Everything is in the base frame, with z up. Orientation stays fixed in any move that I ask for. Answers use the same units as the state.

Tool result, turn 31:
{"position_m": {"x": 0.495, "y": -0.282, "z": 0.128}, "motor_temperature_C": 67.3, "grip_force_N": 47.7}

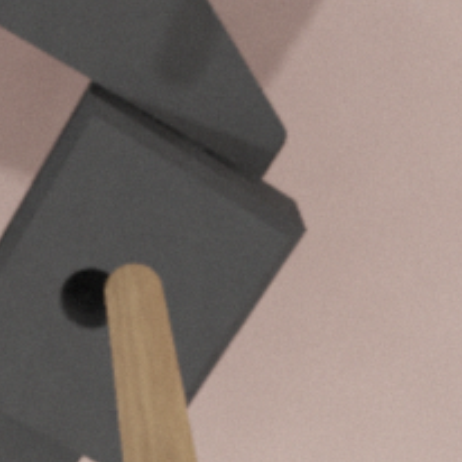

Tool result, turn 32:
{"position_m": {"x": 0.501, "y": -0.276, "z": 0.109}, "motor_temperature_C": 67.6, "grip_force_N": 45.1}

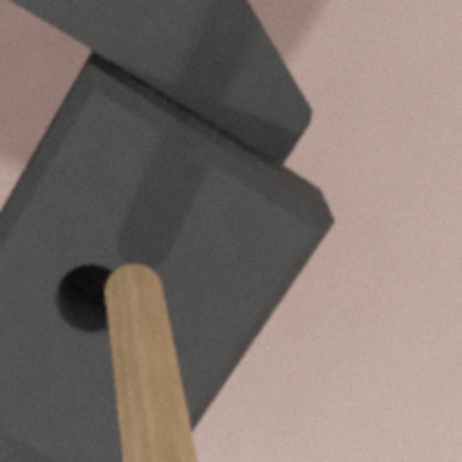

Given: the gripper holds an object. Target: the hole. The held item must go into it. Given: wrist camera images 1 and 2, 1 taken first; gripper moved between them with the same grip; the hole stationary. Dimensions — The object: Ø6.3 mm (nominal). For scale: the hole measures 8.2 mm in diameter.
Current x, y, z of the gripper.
{"x": 0.501, "y": -0.276, "z": 0.109}
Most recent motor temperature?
67.6 C
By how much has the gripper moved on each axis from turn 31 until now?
{"x": 0.006, "y": 0.006, "z": -0.019}
